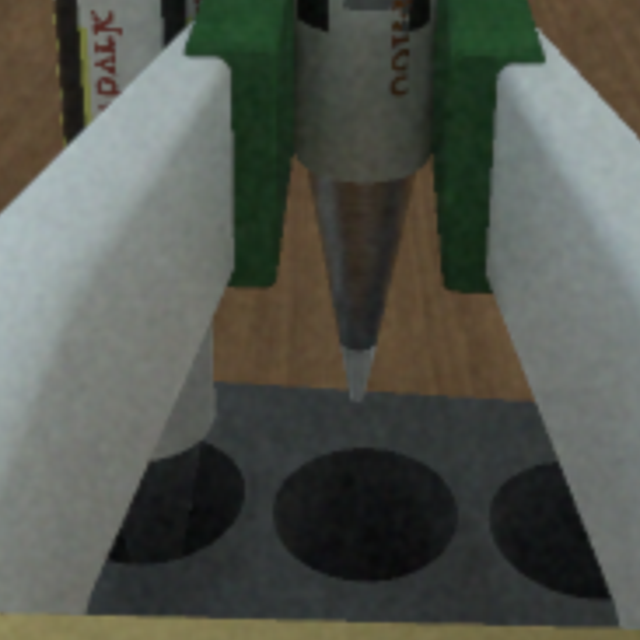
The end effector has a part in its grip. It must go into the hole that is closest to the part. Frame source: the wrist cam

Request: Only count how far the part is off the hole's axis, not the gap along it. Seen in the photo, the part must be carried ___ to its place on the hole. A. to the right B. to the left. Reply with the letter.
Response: A

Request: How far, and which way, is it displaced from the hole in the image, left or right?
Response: 1.1 mm left

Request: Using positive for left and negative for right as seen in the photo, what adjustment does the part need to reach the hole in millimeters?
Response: -1.1 mm

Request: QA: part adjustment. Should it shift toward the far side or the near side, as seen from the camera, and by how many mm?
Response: Near side, 5.0 mm

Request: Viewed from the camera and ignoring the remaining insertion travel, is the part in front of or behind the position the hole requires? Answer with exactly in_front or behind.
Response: behind

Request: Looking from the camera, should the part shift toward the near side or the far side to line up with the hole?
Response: Near side
